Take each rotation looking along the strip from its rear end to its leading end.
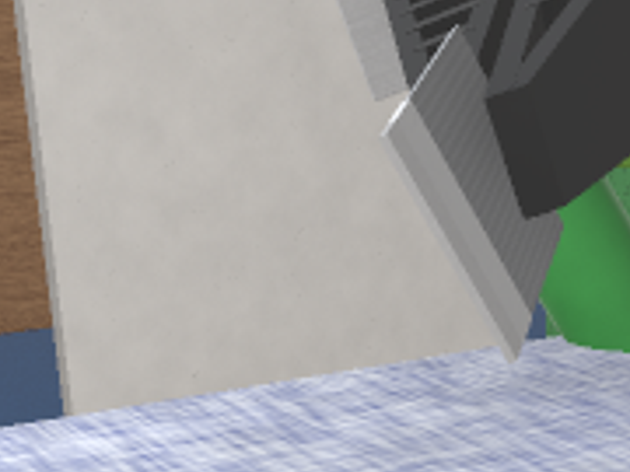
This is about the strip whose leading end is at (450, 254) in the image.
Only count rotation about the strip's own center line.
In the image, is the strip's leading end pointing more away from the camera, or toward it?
toward
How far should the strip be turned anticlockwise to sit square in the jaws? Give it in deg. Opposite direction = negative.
10
